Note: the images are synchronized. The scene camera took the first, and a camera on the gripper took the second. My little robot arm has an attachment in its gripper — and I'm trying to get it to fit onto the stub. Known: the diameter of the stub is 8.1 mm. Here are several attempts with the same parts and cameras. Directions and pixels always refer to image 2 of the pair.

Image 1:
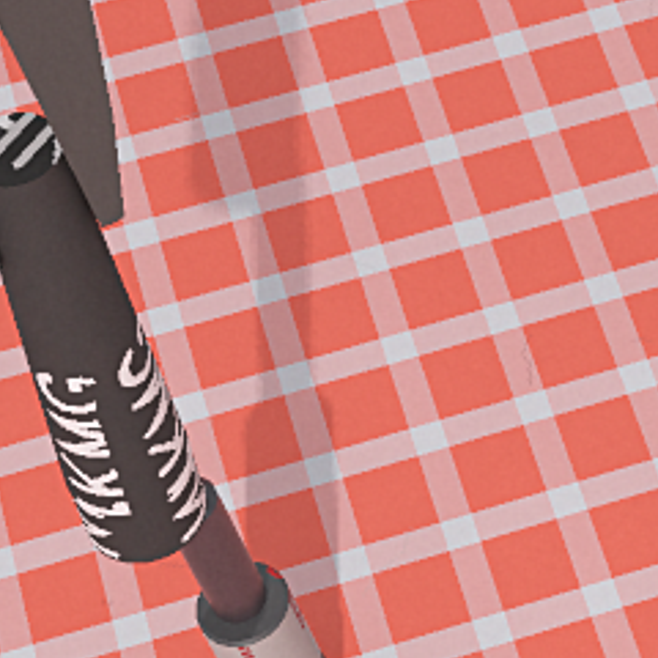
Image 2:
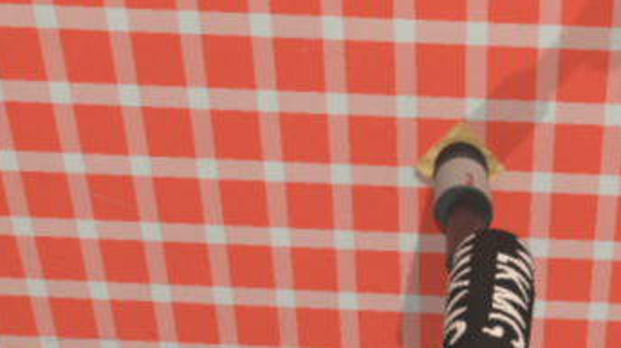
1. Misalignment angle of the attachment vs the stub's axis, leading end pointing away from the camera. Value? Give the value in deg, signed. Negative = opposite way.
0

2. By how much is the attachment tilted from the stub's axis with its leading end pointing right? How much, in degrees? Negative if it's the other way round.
5

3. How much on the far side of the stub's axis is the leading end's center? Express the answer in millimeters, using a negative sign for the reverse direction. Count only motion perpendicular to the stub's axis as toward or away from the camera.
-0.2

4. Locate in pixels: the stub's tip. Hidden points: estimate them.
[466, 267]

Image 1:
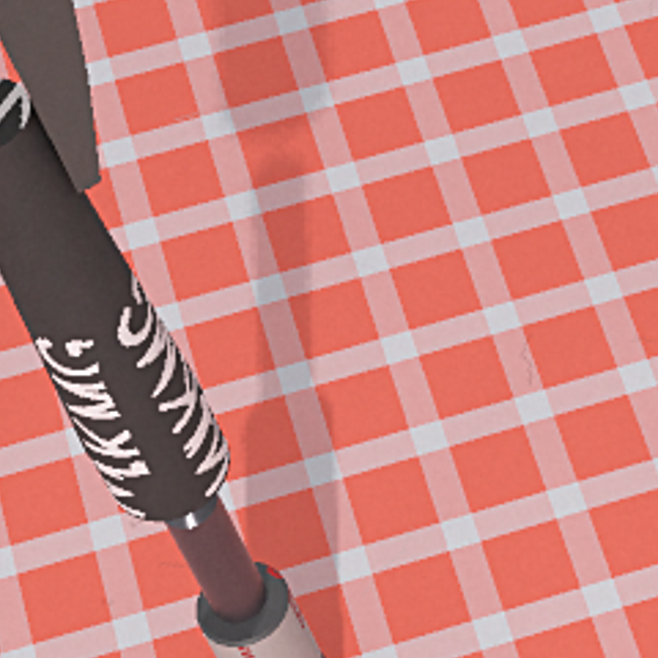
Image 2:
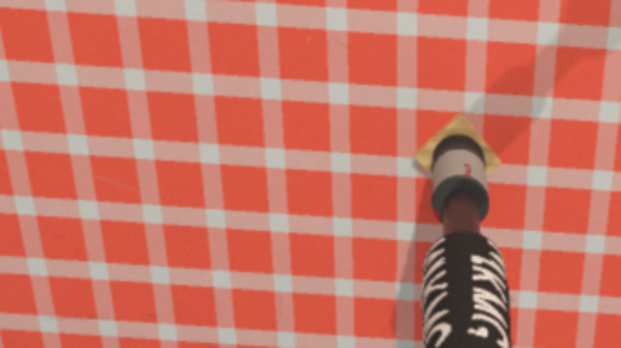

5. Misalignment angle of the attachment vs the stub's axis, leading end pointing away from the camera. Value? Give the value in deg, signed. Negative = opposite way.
0

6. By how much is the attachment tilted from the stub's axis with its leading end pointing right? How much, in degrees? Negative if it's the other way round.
0

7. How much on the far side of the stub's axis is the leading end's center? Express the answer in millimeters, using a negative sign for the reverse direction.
0.0

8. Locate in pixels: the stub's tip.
[463, 254]

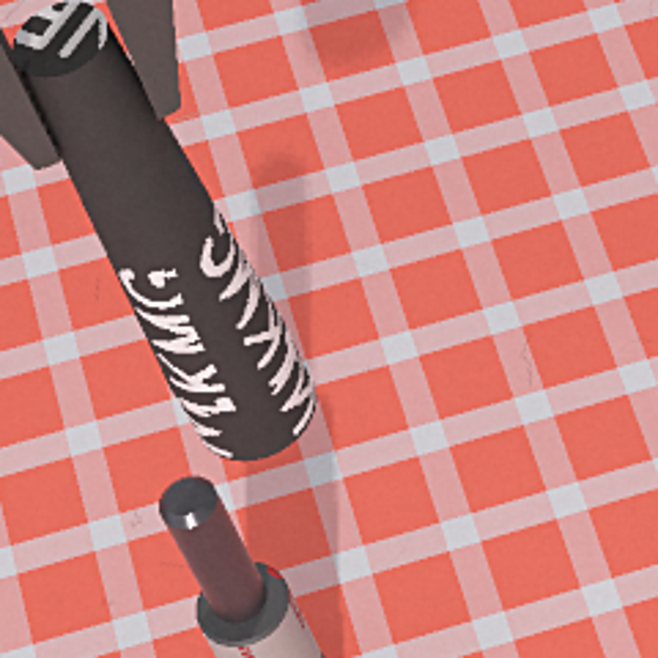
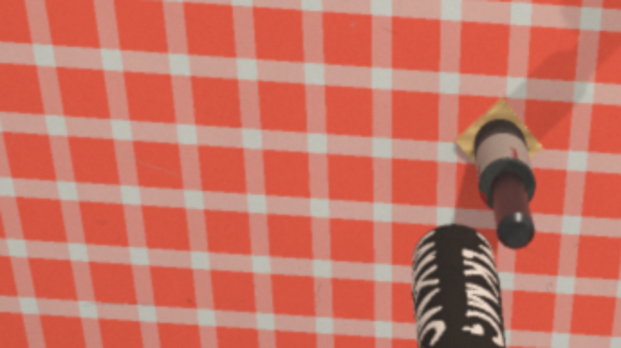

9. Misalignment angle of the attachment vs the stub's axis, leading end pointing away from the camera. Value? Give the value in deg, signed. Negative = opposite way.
-2

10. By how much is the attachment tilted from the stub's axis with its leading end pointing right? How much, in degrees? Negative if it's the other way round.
-2

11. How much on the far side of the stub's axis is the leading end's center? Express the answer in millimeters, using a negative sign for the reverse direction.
0.2

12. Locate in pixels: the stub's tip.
[516, 233]

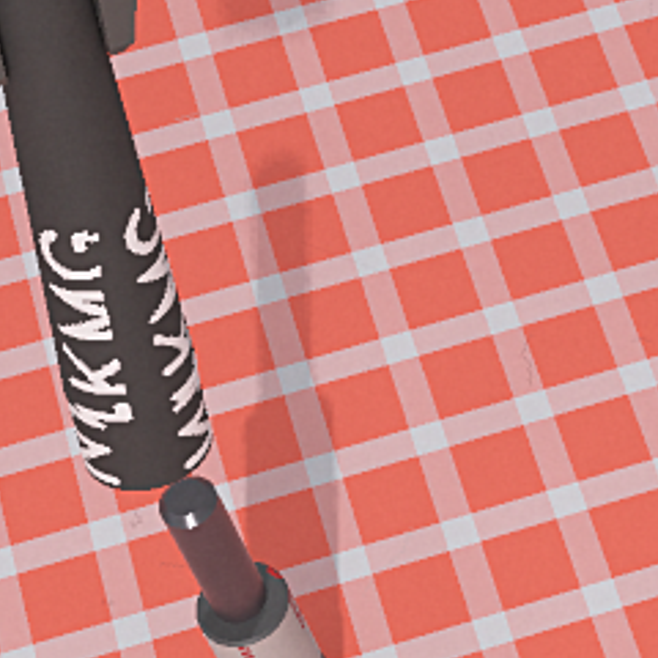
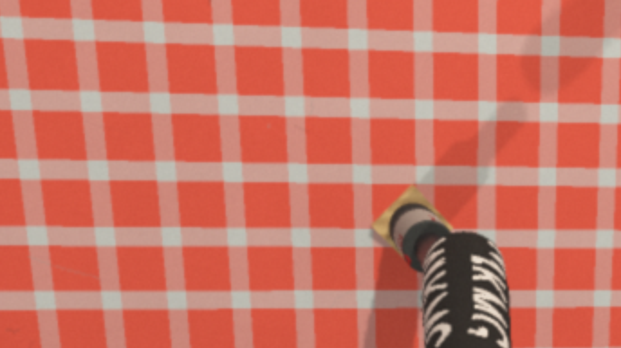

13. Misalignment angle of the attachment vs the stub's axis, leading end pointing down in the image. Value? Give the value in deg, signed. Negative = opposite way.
-13

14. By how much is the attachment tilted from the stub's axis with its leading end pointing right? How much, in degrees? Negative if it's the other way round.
9

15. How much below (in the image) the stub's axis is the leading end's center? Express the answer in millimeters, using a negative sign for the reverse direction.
-4.1

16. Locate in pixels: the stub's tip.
[447, 270]

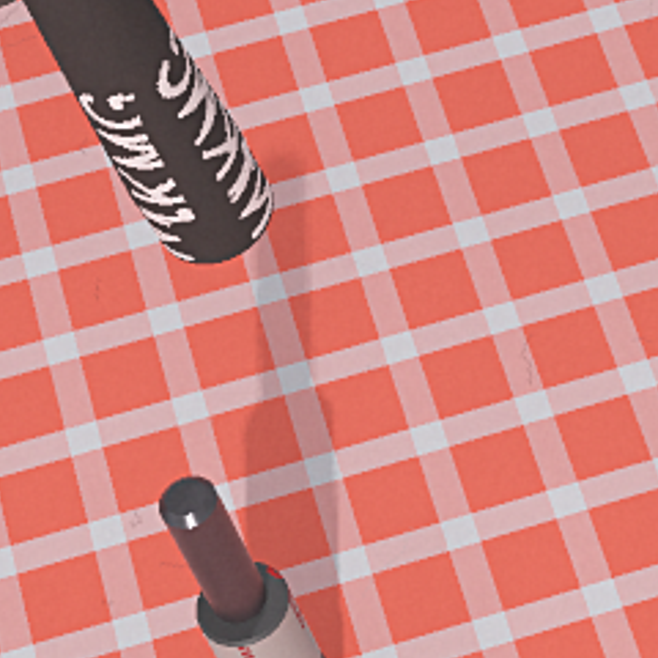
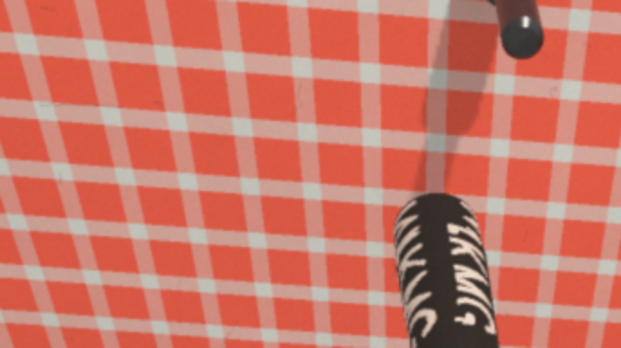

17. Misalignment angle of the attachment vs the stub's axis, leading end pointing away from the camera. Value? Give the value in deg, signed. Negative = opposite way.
5

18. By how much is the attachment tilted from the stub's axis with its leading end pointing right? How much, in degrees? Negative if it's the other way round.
-4

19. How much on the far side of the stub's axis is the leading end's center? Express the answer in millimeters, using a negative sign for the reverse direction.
26.6

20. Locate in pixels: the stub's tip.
[523, 41]

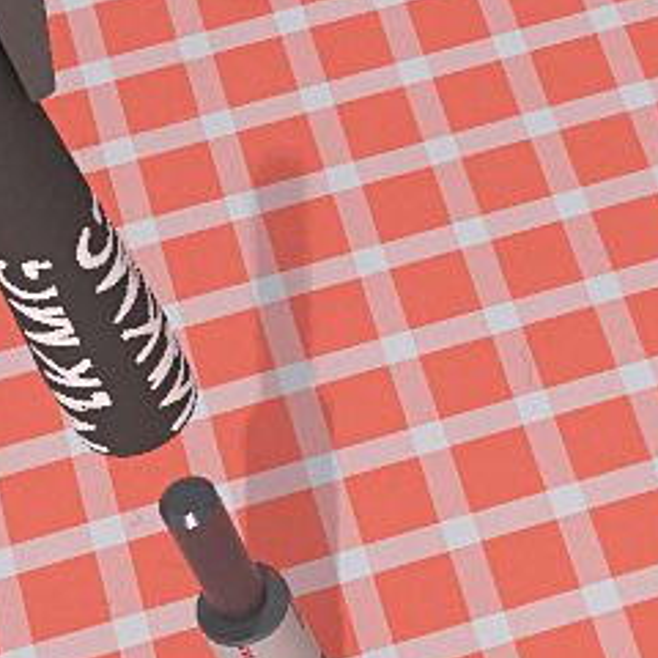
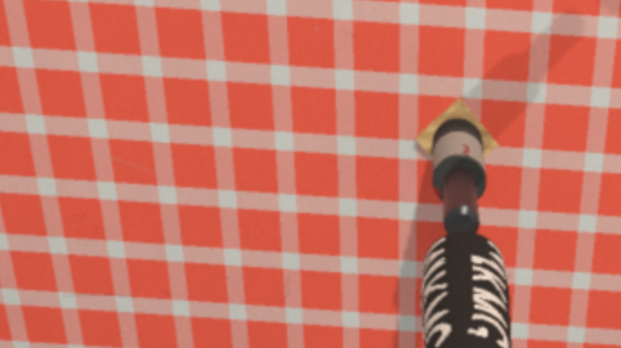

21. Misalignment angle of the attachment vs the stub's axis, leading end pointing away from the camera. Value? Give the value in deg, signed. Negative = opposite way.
0

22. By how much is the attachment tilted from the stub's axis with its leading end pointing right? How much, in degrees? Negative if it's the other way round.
0

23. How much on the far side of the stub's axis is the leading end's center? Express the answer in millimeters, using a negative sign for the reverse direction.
0.0

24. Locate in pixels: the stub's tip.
[461, 225]
